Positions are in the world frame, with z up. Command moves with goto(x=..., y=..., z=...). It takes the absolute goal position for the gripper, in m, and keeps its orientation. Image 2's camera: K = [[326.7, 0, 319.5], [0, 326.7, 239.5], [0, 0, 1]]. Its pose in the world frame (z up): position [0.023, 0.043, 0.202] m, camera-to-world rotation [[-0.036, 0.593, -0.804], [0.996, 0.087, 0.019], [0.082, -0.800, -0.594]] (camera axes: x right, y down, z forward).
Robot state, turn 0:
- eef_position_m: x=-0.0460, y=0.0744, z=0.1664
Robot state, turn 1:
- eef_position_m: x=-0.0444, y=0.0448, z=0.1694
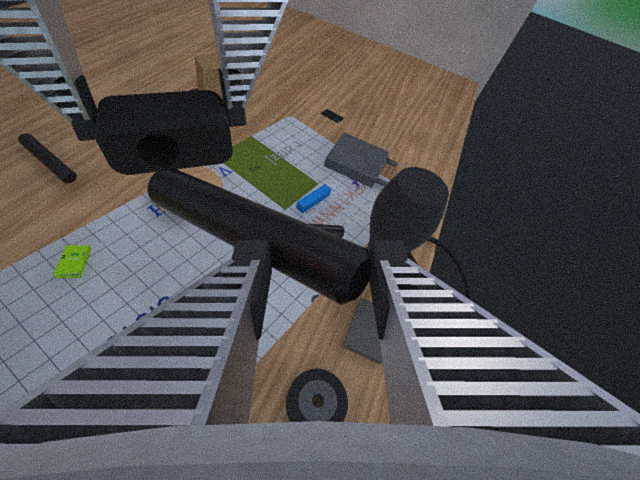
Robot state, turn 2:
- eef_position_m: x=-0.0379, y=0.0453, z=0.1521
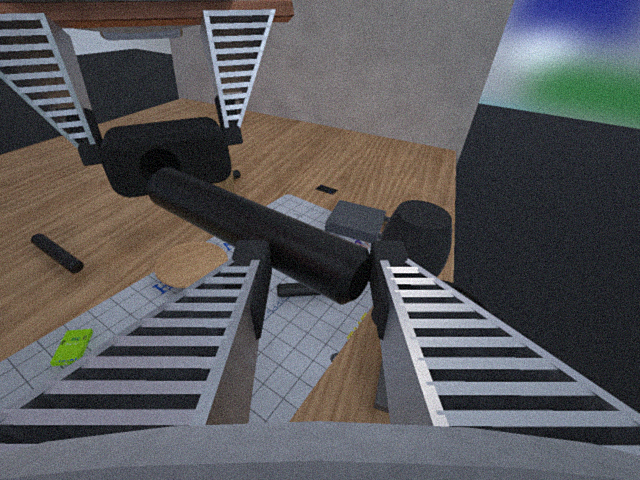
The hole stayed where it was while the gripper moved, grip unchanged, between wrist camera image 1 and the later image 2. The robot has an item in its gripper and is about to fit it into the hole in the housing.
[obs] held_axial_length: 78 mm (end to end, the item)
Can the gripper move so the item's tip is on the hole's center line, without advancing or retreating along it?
goto(x=-0.0374, y=0.0443, z=0.1505)
